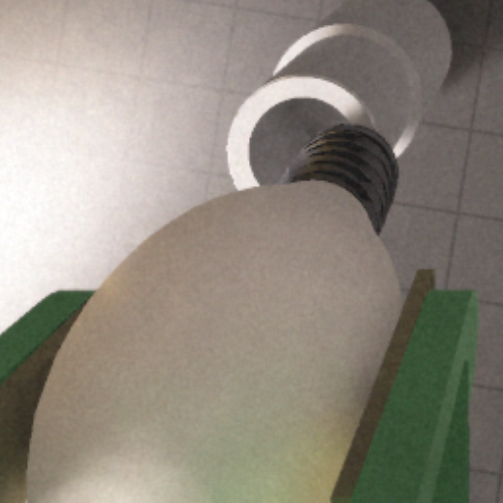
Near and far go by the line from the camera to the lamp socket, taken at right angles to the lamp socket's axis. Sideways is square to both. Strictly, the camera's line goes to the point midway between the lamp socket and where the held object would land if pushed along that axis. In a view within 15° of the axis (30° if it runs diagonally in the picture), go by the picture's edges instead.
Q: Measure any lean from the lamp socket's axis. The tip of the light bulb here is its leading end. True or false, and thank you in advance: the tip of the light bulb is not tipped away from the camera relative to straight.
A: False
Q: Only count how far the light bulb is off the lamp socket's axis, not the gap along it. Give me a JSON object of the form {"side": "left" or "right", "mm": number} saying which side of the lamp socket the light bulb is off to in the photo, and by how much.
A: {"side": "right", "mm": 8}
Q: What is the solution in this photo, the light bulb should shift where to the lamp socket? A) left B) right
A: A
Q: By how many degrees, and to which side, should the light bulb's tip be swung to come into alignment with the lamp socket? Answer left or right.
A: 3 degrees, right
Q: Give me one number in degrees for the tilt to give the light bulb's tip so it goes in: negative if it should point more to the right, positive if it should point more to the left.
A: -3°
